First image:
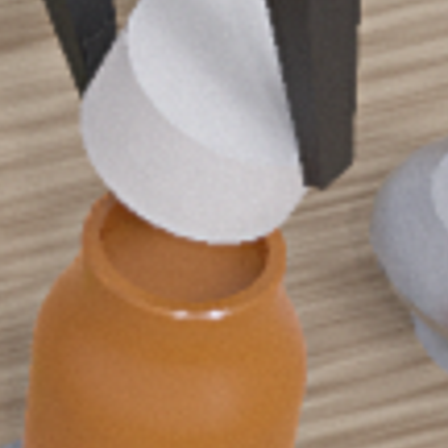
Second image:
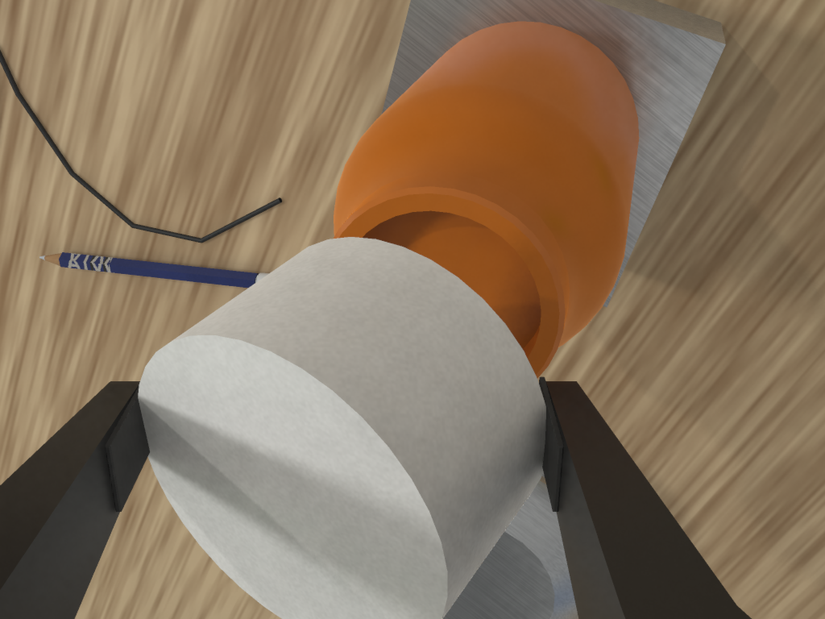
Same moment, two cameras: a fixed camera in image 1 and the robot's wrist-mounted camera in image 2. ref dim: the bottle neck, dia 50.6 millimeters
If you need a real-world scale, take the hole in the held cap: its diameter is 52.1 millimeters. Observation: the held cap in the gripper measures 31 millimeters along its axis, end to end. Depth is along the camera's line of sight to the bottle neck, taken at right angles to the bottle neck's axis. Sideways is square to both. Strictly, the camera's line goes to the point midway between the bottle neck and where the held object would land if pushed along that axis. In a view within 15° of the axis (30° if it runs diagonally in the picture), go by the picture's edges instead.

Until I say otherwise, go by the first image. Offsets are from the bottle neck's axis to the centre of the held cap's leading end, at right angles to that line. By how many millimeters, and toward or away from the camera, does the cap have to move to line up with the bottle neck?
1.1 mm away from the camera.

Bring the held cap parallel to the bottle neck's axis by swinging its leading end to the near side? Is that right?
yes

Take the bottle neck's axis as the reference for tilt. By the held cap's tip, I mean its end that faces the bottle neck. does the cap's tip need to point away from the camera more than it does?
no

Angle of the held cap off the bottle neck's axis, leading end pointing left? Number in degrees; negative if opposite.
17

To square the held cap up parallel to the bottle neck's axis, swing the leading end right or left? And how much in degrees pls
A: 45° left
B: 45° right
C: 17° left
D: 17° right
D

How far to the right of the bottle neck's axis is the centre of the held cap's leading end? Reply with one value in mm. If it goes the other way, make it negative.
-1.6

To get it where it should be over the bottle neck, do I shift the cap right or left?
right

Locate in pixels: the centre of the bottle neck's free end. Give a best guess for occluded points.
(184, 241)

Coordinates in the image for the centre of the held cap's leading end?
(190, 147)

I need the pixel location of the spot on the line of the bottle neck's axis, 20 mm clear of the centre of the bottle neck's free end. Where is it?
(192, 183)

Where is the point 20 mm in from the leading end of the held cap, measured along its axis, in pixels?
(222, 97)

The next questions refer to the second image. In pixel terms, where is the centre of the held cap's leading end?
(397, 387)

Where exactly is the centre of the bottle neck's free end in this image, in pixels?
(437, 307)

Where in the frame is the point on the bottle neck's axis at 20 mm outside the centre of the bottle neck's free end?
(412, 357)

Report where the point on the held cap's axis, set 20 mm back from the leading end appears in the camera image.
(326, 457)

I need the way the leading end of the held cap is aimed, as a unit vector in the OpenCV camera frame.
[0.53, -0.47, 0.70]

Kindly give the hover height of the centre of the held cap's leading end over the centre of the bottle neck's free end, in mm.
32.8

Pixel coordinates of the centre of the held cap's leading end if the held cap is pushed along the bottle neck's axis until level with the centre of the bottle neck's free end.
(441, 299)

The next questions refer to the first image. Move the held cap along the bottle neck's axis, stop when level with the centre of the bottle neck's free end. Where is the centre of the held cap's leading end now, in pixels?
(176, 243)
